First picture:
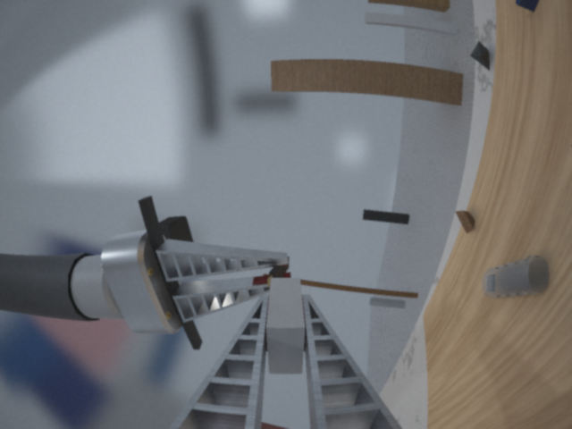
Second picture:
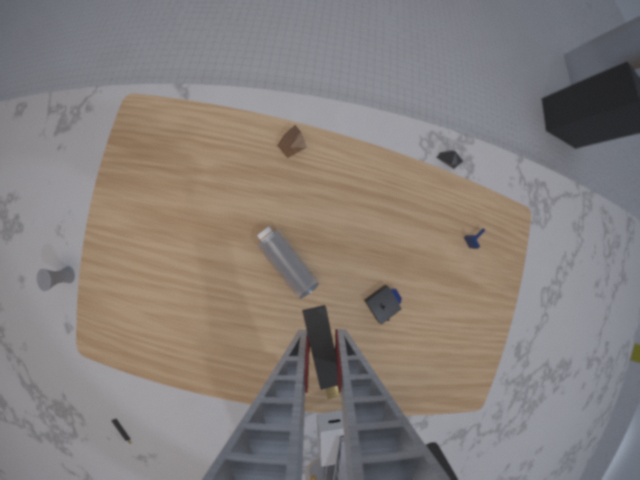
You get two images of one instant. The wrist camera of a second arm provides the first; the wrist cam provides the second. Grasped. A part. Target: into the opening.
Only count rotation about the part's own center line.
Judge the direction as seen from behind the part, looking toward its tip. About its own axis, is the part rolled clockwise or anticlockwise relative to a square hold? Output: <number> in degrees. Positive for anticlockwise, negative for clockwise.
9
